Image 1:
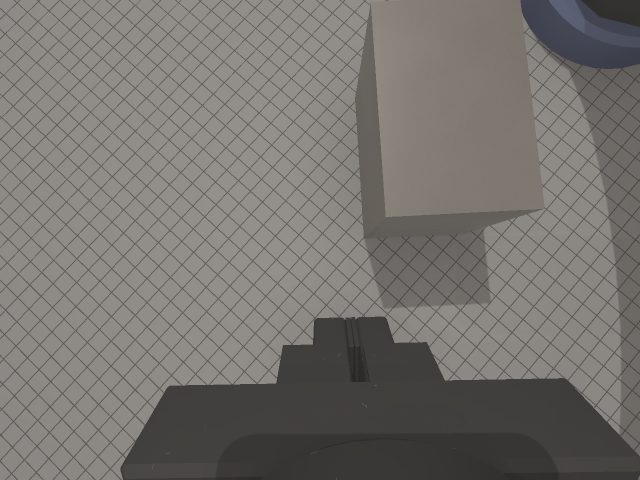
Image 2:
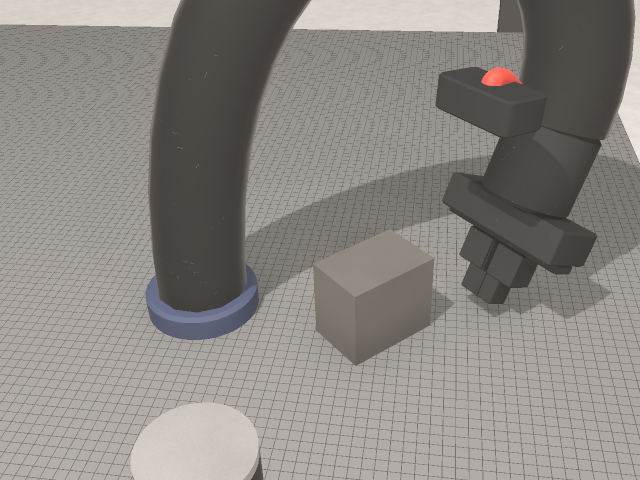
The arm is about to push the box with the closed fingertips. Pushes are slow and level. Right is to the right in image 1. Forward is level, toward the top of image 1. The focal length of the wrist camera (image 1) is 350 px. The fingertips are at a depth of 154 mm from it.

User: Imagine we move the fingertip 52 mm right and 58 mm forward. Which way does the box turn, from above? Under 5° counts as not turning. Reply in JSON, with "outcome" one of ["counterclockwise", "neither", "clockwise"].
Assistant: {"outcome": "counterclockwise"}
